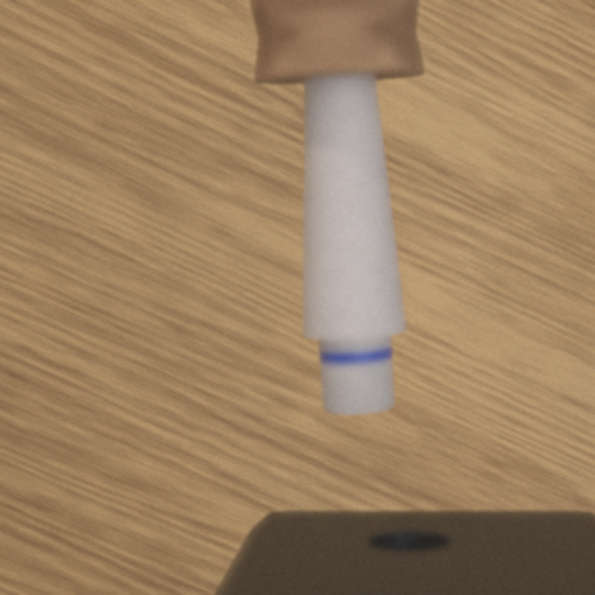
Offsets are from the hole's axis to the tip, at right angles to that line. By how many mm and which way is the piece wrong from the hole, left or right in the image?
3.8 mm left

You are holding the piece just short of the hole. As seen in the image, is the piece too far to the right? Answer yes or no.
No

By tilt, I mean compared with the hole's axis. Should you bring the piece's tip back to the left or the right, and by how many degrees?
The left, 3°

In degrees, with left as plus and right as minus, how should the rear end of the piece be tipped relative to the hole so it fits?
-3°

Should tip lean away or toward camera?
toward

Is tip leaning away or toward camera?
away

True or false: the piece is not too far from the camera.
False
